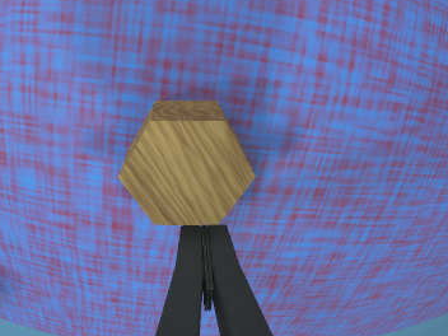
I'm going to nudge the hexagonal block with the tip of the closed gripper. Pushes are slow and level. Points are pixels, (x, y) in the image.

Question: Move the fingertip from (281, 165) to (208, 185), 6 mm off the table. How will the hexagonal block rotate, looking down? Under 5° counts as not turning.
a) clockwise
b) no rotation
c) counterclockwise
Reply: a
